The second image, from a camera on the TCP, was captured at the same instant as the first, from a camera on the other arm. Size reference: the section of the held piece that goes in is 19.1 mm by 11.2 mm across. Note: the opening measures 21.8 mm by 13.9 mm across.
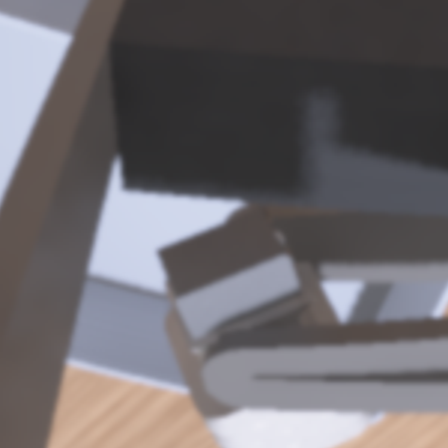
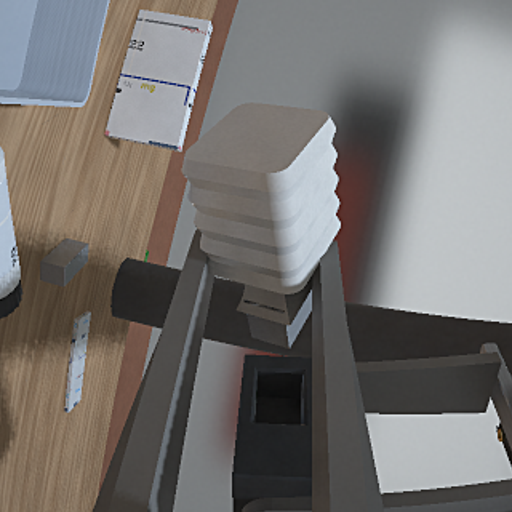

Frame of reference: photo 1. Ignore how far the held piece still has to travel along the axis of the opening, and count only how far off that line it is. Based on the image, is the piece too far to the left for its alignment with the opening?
Yes
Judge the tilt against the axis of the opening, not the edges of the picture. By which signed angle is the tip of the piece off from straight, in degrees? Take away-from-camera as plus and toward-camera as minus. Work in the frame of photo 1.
-8°
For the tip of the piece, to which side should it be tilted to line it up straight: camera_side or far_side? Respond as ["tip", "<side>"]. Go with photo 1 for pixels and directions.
["tip", "far_side"]
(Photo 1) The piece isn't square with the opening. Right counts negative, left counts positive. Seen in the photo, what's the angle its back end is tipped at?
-12°
